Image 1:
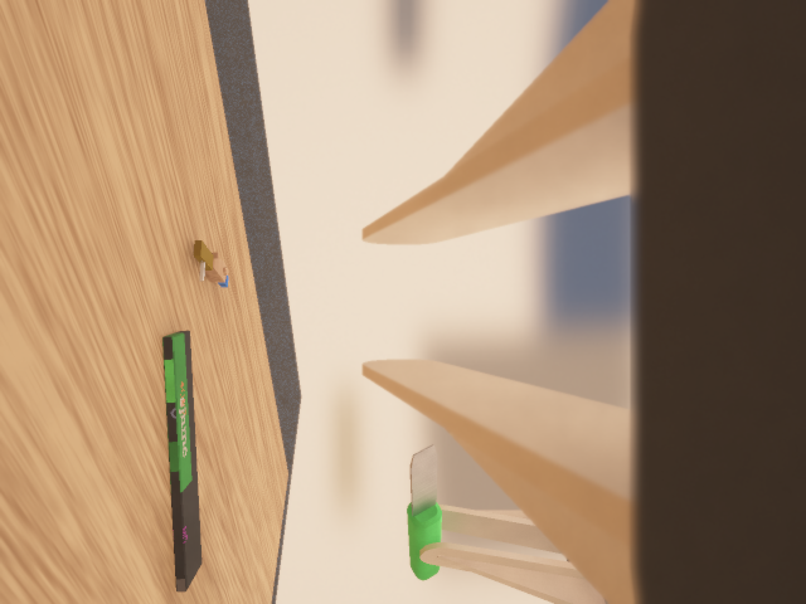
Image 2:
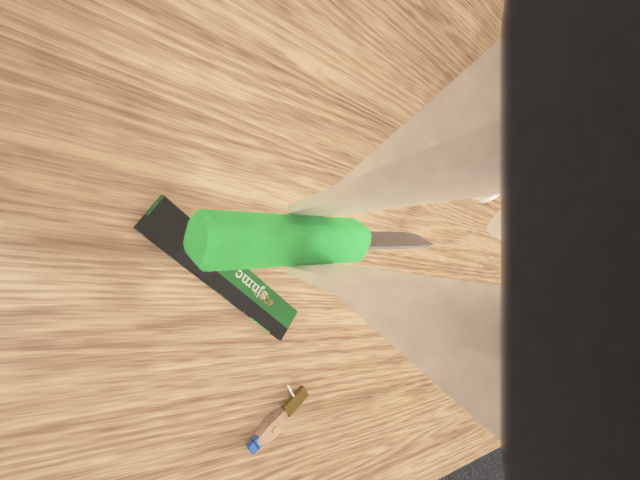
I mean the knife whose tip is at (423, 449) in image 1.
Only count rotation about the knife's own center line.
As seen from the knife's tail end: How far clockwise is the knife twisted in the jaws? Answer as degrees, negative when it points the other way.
+28
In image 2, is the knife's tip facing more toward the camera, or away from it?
away
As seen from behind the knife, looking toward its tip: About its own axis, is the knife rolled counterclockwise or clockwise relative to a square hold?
clockwise
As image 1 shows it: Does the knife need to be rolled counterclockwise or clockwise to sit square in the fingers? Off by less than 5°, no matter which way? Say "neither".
clockwise
